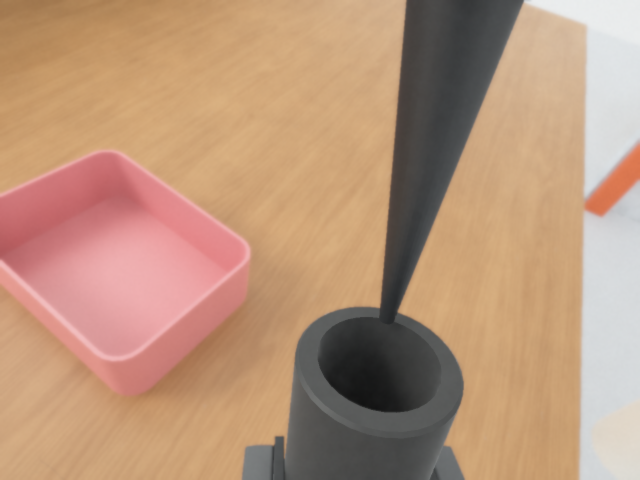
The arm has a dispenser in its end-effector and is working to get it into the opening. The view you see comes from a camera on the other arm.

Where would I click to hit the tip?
(386,319)

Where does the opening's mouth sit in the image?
(379,358)

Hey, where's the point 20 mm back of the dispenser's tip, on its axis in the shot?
(422,169)

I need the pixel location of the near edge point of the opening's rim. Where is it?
(367,408)

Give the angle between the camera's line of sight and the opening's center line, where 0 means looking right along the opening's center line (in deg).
45

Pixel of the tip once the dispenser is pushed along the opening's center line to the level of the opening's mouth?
(385,321)

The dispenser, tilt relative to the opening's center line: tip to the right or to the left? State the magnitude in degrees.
0°

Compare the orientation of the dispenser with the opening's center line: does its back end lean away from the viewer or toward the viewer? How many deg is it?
0°

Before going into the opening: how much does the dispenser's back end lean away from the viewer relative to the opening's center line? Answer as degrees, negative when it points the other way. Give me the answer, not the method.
0

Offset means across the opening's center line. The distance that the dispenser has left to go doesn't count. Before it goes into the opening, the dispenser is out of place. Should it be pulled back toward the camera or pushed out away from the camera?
Pulled back

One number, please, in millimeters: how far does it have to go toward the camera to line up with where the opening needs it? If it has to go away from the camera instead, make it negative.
+6.6 mm
